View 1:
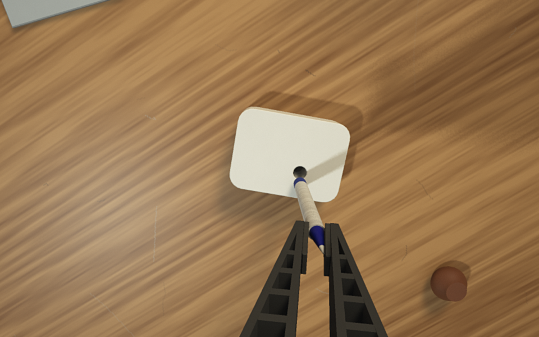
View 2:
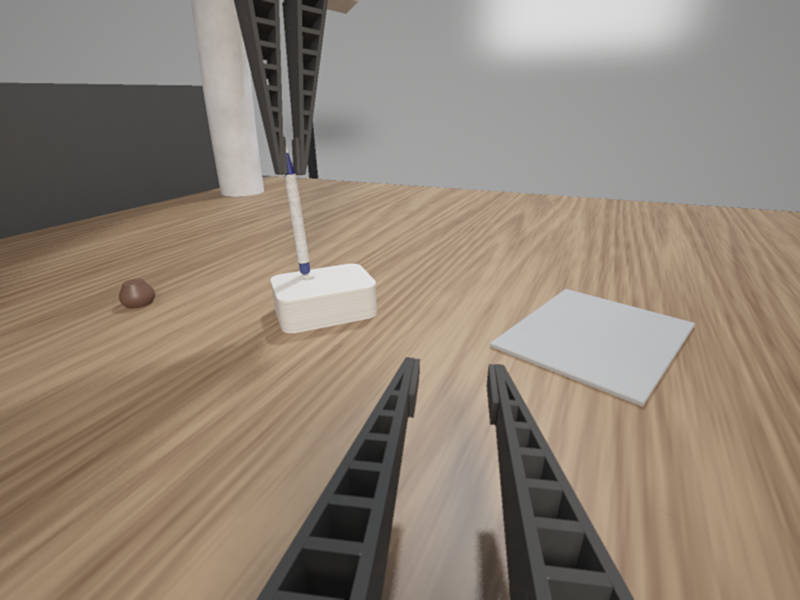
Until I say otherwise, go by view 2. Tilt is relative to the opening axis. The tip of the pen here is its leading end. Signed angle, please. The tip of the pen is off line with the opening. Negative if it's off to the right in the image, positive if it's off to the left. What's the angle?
-2°
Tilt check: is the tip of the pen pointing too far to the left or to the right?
right
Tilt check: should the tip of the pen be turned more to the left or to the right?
left
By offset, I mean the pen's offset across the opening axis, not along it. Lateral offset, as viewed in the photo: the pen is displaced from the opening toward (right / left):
Left
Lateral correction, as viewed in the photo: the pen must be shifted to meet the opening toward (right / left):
Right
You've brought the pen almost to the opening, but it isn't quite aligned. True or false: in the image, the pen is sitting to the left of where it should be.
True
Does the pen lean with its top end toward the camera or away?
away
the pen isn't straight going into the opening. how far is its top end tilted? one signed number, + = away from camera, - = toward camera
+3°
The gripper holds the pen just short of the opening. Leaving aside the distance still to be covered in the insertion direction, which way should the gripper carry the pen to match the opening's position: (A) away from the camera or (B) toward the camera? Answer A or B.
B
